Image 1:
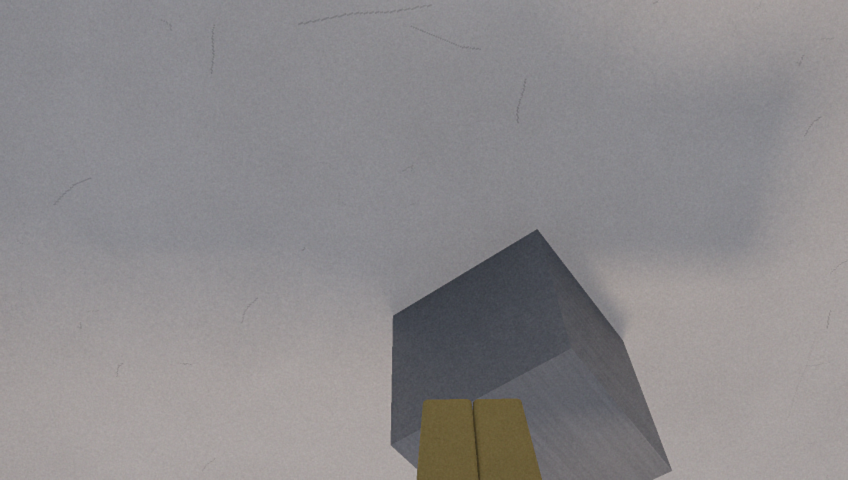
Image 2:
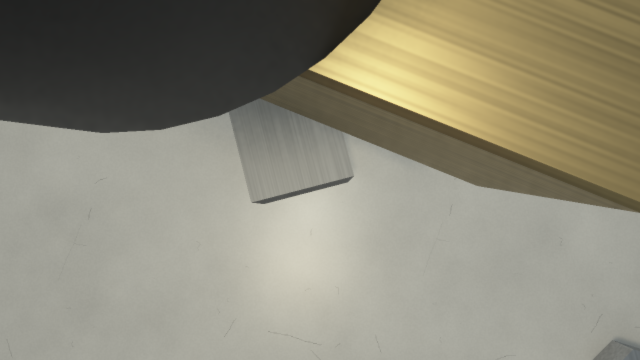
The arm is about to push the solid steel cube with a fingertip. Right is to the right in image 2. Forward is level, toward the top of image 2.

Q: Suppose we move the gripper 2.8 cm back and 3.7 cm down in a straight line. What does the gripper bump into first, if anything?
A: The solid steel cube
